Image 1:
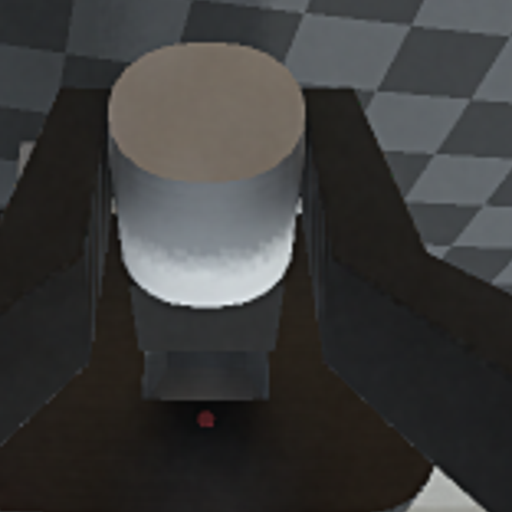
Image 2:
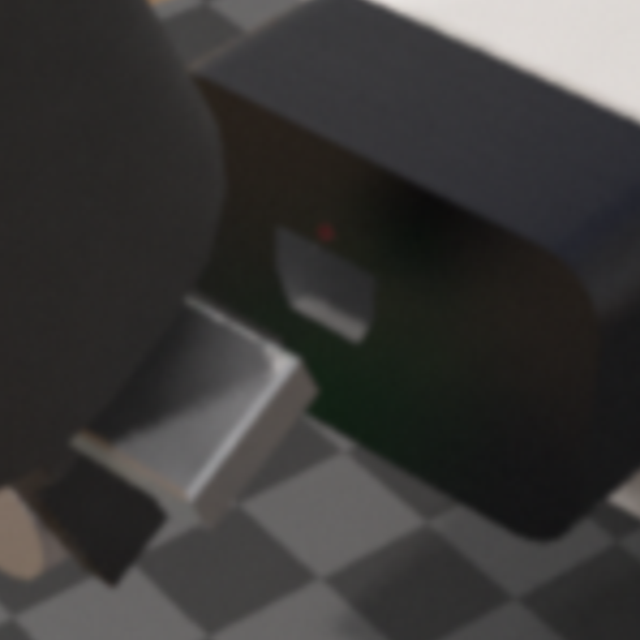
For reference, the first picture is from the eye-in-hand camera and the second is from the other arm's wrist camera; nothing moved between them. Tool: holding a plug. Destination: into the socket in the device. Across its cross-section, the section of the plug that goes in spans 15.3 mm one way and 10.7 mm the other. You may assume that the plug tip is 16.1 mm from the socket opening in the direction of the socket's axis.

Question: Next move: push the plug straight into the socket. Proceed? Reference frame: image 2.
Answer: Yes. It's lined up and straight, so push it straight in.
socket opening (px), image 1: [206, 360]
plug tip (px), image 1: [206, 310]
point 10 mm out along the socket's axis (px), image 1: [206, 330]
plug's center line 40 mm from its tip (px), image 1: [206, 117]
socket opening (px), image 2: [325, 287]
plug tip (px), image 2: [237, 347]
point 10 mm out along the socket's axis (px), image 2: [271, 324]
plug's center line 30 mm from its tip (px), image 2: [61, 469]
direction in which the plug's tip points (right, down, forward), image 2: [0.66, -0.54, 0.52]
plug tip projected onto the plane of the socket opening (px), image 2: [324, 287]
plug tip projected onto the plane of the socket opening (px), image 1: [206, 360]
